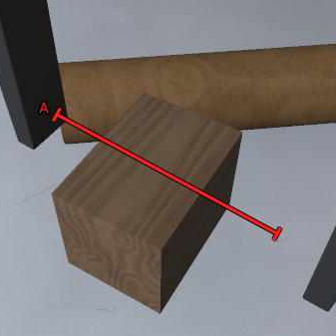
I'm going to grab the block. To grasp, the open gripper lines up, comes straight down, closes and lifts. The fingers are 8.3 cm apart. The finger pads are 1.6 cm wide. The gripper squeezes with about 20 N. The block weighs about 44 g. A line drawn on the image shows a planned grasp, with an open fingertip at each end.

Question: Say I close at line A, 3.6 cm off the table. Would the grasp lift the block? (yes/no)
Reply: yes
